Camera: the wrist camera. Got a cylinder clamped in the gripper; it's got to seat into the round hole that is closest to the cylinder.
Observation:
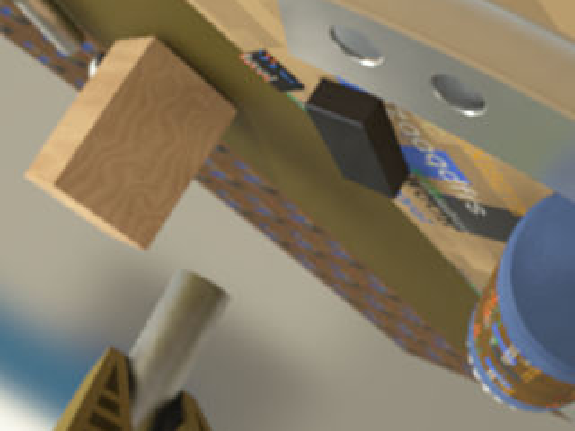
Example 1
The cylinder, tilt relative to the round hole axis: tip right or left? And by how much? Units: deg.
left, 3°
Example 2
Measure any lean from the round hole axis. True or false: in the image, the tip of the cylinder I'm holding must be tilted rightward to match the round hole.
True
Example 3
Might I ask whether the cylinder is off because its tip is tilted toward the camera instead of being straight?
No
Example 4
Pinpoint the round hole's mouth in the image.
(355, 45)
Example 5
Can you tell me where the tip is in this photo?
(204, 284)
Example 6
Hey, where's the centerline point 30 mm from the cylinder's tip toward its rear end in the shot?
(144, 390)
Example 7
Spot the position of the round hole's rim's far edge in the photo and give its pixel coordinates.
(348, 55)
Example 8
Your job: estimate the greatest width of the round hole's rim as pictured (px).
58 px
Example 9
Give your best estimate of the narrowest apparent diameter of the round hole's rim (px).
25 px
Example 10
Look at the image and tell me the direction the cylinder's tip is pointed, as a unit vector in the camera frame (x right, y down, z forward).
[0.49, -0.86, 0.13]
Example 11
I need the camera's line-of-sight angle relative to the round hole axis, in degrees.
64°
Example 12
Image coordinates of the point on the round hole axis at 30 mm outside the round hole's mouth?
(299, 133)
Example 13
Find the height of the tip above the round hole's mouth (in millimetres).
77 mm
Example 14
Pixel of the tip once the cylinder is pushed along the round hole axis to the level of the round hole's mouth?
(355, 45)
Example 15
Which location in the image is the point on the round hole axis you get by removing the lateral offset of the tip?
(203, 284)
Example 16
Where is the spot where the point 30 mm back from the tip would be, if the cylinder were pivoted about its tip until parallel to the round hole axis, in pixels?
(138, 387)
